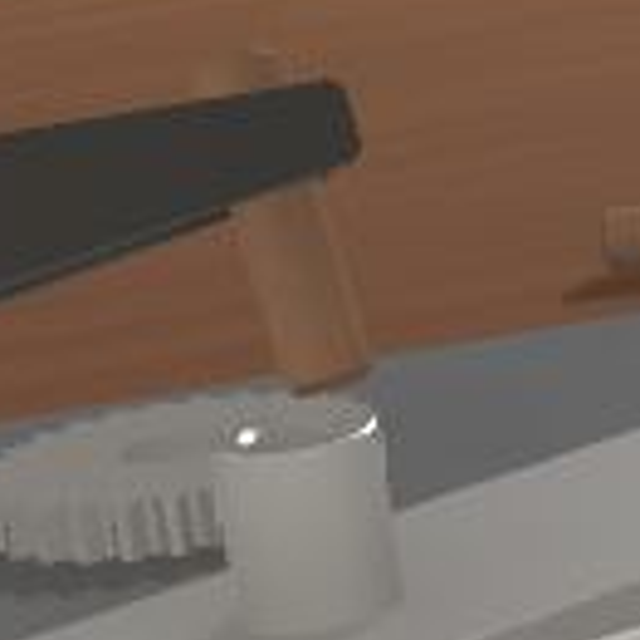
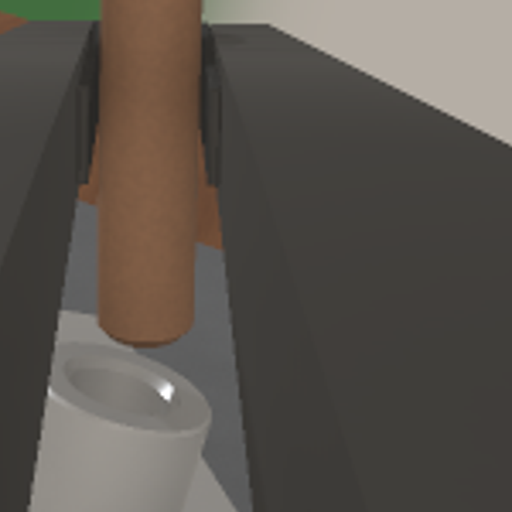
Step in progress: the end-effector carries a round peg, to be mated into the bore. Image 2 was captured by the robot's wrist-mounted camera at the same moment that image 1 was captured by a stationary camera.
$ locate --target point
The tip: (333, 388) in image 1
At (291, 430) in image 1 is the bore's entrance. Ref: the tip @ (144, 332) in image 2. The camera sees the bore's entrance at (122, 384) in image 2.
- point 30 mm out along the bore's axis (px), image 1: (244, 159)
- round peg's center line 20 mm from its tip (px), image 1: (278, 210)
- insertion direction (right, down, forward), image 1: [0.13, 0.93, 0.34]
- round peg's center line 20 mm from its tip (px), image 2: (148, 142)
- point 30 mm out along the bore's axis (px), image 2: (211, 96)
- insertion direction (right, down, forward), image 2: [-0.29, 0.95, 0.10]
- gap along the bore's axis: 4 mm
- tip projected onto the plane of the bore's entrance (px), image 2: (133, 367)
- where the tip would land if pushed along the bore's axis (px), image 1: (338, 422)
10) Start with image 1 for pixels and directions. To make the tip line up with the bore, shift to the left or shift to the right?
left
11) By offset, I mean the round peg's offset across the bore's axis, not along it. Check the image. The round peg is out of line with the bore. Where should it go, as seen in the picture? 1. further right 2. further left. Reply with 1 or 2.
2
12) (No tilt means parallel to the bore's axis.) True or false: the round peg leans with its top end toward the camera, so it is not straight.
False
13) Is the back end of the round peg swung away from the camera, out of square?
Yes
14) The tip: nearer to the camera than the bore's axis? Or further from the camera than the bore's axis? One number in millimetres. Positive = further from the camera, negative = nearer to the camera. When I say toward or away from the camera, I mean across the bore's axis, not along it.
0
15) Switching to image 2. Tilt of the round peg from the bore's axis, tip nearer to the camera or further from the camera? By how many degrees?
5° further
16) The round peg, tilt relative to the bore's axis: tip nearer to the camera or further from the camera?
further
